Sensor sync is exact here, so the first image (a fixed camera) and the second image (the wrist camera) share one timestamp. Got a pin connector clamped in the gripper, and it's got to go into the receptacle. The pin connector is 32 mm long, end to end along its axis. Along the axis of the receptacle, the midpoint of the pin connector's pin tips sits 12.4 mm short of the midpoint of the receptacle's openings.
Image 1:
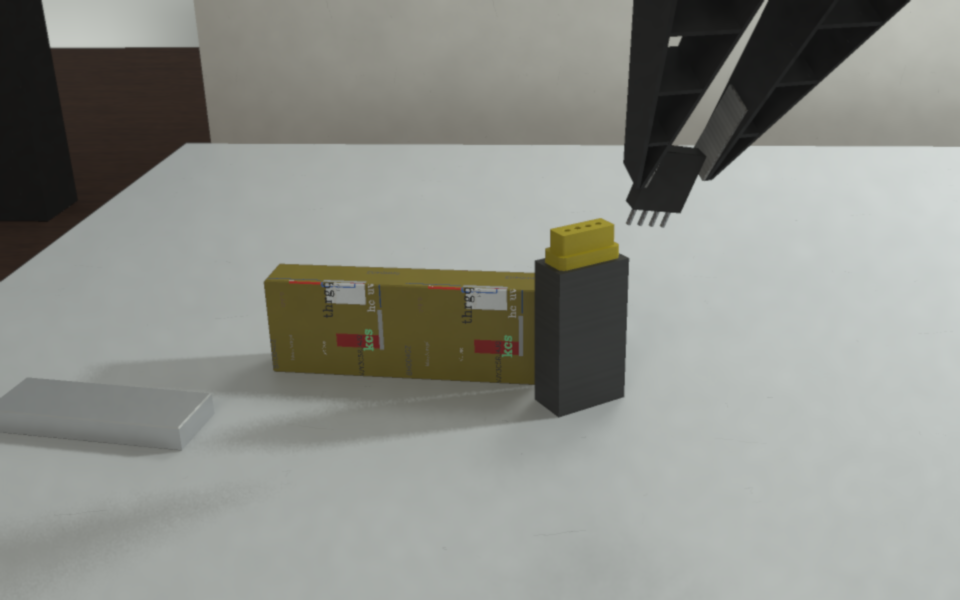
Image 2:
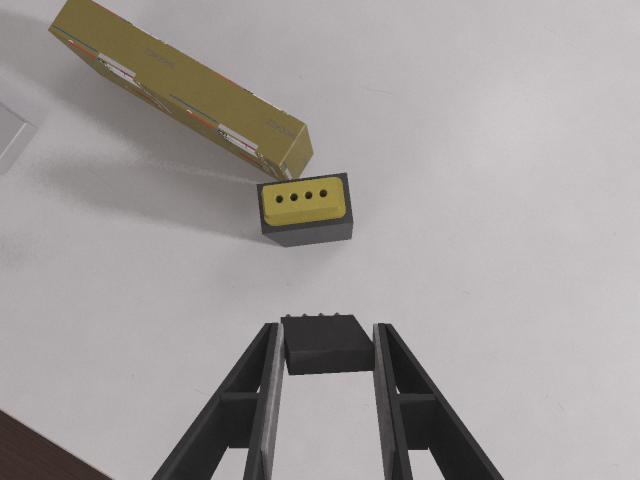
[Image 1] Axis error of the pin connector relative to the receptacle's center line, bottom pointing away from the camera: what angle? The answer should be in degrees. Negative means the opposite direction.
+8
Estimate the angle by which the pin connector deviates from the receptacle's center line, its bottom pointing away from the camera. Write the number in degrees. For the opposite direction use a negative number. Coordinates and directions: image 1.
+8
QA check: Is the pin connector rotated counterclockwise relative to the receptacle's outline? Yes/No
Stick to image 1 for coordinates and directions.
No
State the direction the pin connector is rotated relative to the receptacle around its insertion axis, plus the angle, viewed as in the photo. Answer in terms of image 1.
clockwise, 7°
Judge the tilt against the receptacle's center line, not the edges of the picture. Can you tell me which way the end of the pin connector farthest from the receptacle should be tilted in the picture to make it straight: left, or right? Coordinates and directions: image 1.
Left
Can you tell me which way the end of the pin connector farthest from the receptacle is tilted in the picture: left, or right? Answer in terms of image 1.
Right
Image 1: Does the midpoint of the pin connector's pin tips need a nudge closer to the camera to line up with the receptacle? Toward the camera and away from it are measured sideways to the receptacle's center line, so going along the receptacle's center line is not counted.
No
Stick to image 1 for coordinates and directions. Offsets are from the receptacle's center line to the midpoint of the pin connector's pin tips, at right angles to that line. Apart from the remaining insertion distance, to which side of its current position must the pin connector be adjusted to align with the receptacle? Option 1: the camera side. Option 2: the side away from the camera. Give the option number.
2
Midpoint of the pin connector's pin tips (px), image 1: [645, 225]
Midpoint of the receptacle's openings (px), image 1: [582, 226]
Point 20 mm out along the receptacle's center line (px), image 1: [583, 179]
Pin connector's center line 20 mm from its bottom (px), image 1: [665, 178]
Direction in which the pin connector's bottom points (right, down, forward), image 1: [-0.29, 0.80, 0.53]
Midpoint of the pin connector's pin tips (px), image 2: [312, 316]
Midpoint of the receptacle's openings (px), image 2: [300, 196]
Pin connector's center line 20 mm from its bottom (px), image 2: [324, 341]
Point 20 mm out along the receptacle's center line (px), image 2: [294, 183]
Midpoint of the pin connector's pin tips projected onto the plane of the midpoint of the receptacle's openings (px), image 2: [315, 313]
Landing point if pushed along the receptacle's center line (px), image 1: [643, 256]
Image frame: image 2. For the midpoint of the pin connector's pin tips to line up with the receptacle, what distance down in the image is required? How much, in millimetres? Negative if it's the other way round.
-39.9
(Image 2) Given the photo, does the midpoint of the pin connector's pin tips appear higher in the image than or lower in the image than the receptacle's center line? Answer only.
Lower
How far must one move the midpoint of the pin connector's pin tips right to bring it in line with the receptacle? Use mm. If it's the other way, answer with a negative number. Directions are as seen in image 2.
-5.0
